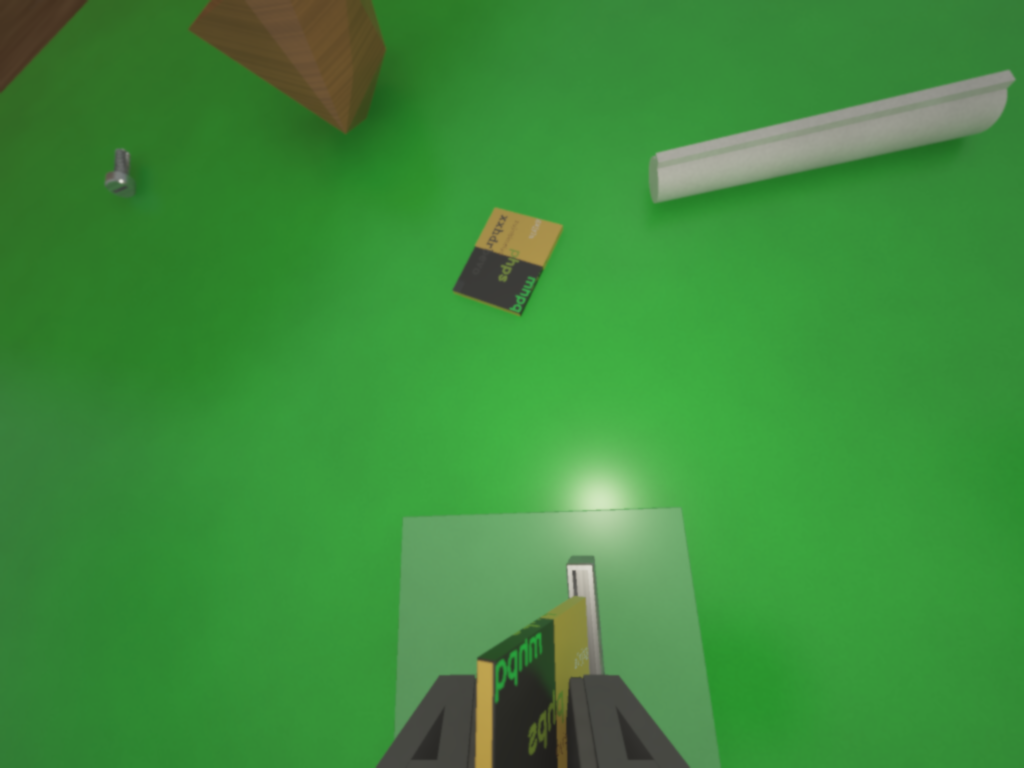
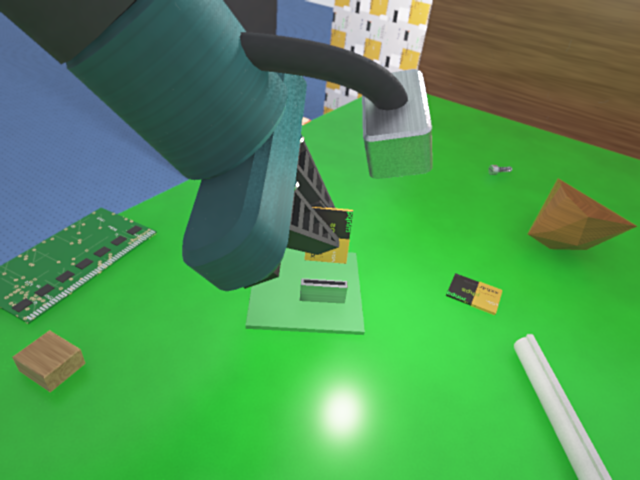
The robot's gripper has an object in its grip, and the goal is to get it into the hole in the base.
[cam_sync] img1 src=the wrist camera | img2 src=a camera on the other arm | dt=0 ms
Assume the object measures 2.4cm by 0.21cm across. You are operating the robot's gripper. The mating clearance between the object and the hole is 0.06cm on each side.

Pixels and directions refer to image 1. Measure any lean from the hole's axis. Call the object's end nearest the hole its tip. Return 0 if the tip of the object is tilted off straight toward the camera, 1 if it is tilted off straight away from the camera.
0
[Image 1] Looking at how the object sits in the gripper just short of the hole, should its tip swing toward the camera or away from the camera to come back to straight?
Its tip should swing 2° away from the camera.
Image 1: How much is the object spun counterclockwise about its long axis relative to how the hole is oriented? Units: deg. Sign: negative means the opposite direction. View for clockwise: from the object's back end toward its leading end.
-2
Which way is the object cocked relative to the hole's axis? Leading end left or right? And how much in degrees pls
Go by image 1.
right, 14°
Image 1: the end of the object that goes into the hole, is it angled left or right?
right
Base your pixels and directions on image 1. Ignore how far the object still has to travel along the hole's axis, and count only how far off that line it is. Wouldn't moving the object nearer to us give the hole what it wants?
Yes
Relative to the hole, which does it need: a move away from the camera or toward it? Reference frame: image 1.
toward
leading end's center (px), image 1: [583, 679]
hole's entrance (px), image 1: [585, 639]
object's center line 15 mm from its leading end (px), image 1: [549, 723]
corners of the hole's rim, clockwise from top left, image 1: [571, 570], [587, 569], [600, 715], [582, 714]
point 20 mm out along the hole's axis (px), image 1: [580, 680]
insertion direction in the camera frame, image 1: [0.21, 0.28, 0.94]
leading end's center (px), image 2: [325, 261]
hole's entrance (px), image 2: [324, 282]
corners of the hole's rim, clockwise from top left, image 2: [303, 279], [345, 281], [345, 285], [303, 283]
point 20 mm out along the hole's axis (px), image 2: [327, 256]
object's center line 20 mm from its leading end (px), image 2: [328, 229]
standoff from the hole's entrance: 16.5 mm
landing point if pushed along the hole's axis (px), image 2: [322, 282]
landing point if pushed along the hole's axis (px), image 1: [586, 645]
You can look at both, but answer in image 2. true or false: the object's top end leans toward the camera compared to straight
false
